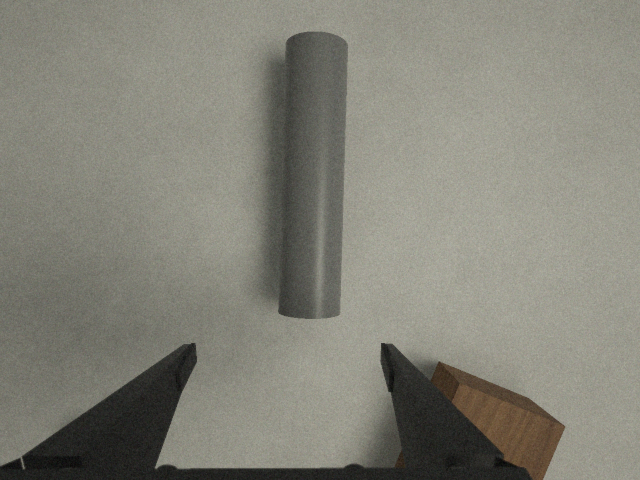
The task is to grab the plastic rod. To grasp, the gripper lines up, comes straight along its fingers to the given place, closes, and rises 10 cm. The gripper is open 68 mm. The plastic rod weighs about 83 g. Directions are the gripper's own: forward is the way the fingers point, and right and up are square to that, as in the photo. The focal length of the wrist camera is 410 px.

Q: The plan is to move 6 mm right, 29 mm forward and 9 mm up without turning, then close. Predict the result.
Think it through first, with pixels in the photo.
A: Open fingertips: [227, 297] and [384, 297]
Their height above the table: 38 mm
Way in: clear.
Between the pads: nothing. They close 7 mm short of it.
Answer: The fingers miss it, and close on air.

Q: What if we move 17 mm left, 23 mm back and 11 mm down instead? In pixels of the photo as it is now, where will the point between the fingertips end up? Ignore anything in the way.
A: [233, 419]
